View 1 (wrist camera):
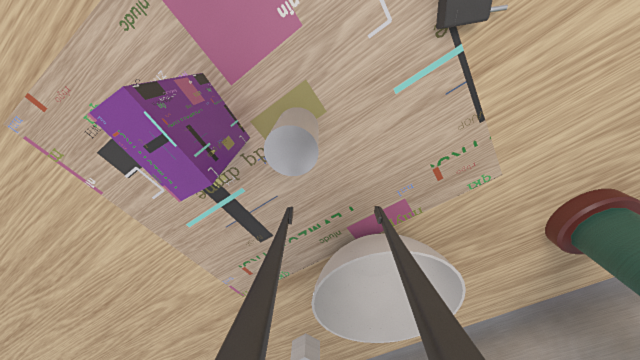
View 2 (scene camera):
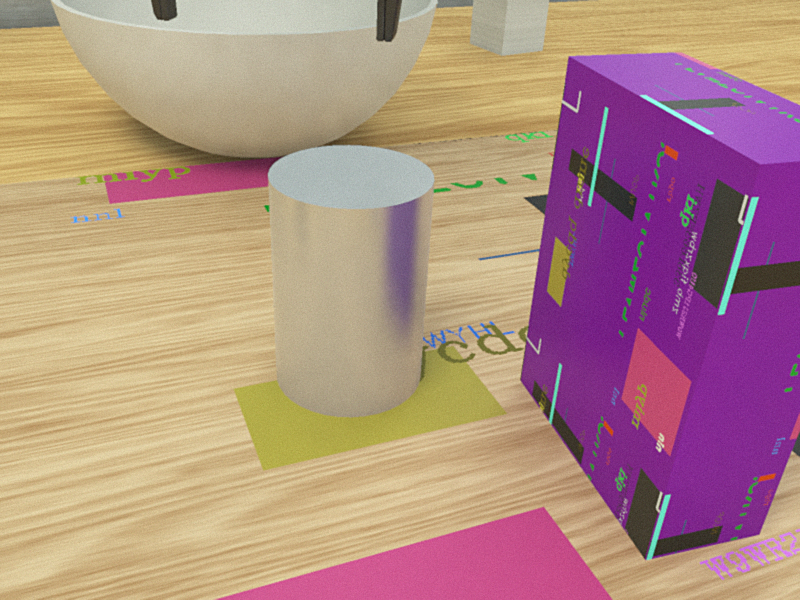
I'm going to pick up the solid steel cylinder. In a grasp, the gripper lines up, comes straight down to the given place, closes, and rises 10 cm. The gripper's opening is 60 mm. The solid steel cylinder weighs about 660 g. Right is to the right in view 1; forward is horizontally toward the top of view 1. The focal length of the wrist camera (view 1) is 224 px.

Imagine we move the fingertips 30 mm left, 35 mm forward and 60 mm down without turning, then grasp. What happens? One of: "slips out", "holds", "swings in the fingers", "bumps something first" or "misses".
holds

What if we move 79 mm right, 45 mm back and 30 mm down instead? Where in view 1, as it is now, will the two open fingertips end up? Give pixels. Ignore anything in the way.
(382, 228) and (444, 227)

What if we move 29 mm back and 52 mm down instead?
(300, 200) and (359, 200)
